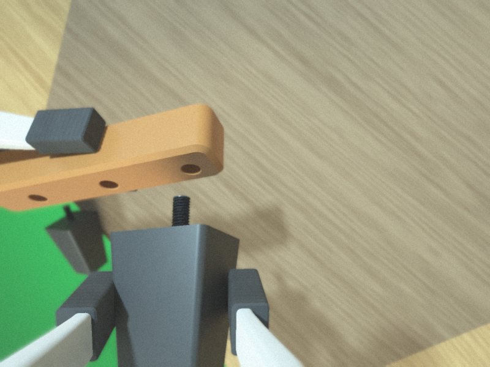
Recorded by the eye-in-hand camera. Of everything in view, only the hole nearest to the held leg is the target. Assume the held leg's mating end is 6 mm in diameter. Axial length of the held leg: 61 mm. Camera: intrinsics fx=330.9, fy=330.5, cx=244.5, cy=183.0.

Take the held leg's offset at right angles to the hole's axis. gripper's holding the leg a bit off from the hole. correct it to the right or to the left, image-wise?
to the right

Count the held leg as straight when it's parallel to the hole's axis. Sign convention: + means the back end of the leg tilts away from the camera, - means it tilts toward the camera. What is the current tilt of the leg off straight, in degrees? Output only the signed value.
+10

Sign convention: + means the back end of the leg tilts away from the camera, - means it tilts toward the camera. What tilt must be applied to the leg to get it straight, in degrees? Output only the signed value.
-10

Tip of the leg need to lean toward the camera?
No

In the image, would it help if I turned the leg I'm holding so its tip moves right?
Yes
